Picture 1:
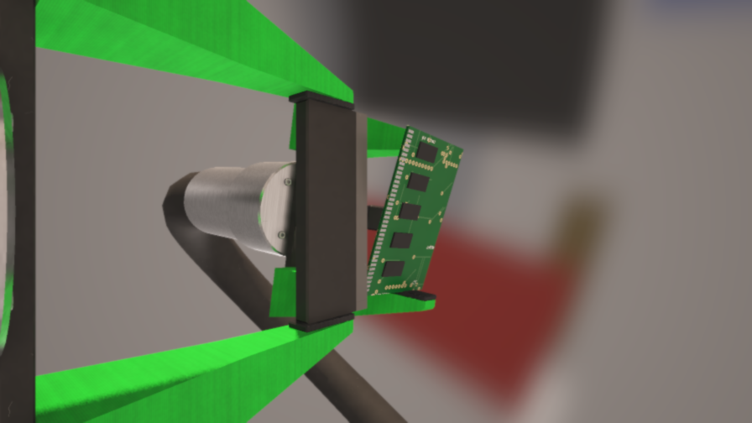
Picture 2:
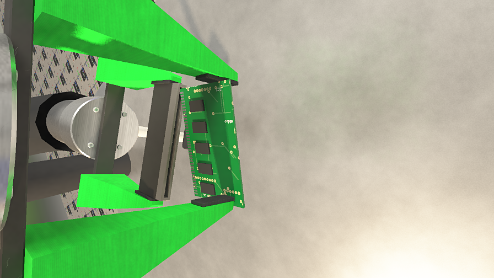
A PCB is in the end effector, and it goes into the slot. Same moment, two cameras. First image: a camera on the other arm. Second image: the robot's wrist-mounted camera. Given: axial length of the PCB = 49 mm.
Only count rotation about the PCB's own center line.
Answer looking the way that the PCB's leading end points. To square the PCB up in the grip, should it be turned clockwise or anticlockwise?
clockwise

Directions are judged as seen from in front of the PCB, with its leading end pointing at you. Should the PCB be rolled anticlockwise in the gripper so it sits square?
yes

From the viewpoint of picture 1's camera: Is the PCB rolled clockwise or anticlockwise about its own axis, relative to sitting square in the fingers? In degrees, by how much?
11.9° clockwise
